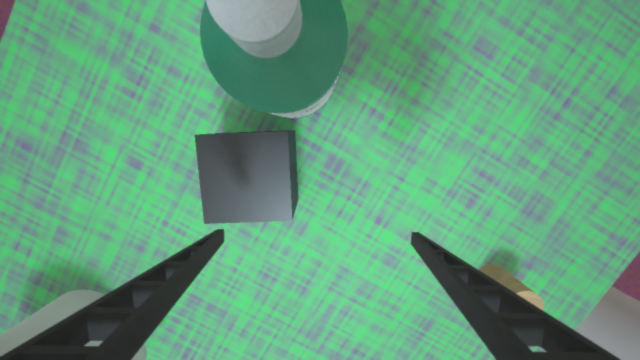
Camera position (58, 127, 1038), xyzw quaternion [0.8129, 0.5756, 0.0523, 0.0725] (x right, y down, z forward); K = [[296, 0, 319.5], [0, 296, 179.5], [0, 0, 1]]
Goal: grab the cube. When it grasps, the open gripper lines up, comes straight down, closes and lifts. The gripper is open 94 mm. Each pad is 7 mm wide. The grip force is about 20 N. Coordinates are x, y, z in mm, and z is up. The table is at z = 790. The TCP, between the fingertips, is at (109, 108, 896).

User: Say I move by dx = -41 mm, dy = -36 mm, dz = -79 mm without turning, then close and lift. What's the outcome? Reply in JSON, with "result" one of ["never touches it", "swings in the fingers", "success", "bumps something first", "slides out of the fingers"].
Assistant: {"result": "success"}

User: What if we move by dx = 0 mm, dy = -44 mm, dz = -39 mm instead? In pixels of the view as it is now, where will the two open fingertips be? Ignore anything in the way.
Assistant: (180, 234) and (327, 236)
